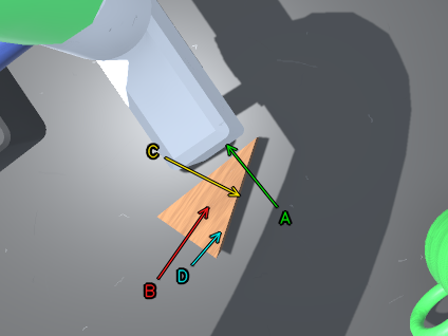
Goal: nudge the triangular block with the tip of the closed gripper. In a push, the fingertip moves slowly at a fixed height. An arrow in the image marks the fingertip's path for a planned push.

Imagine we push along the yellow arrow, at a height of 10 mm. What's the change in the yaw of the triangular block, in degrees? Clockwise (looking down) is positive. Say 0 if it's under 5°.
29
